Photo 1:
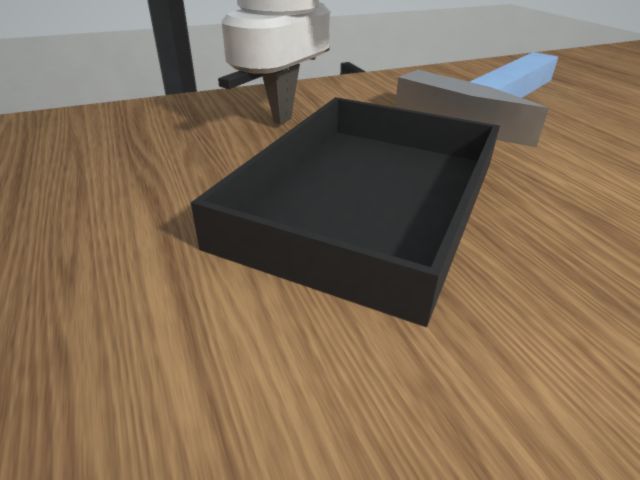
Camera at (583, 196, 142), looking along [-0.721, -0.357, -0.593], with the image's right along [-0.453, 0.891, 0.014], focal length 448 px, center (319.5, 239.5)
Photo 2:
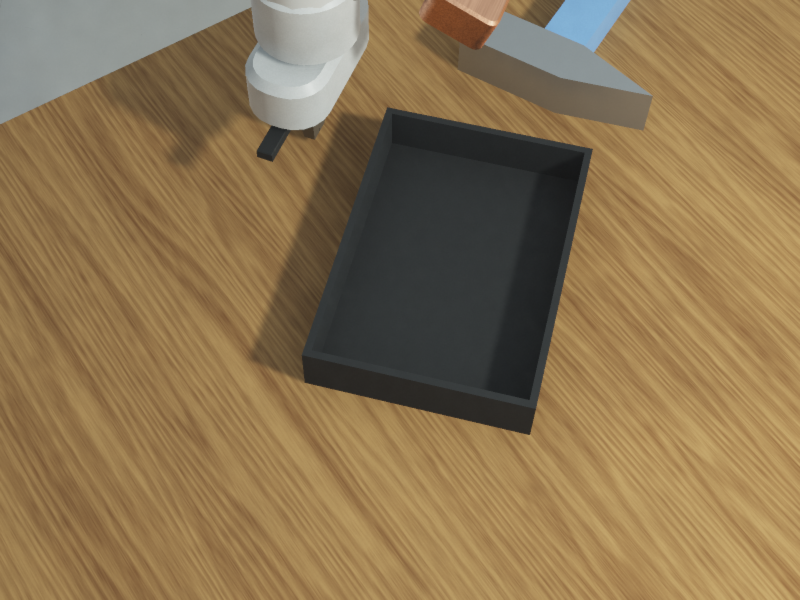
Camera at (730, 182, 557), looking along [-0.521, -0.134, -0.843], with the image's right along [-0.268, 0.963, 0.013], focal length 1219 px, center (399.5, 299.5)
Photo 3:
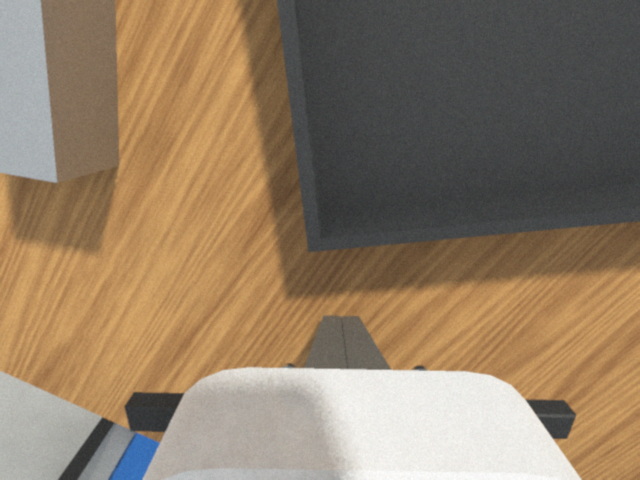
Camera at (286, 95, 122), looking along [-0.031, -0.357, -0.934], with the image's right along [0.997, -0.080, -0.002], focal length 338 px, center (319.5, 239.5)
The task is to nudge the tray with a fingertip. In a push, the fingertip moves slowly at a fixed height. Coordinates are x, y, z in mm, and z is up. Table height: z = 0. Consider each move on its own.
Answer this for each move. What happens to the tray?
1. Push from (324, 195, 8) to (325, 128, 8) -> It slides, and turns counterclockwise by about 20° (seen from above).
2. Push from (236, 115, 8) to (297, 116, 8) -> It slides along with almost no turn.
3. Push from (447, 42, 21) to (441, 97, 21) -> It slides, and turns counterclockwise by about 15° (seen from above).
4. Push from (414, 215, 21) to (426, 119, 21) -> It slides, and turns clockwise by about 30° (seen from above).
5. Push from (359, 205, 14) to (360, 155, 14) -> It slides along with almost no turn.
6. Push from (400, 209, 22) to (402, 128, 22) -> It slides, and turns clockwise by about 20° (seen from above).
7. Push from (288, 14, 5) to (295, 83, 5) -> It slides, and turns clockwise by about 15° (seen from above).
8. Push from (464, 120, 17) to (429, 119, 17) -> It slides along with almost no turn.
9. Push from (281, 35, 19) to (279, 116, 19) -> It slides, and turns clockwise by about 25° (seen from above).
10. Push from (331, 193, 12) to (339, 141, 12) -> It slides, and turns counterclockwise by about 5° (seen from above).
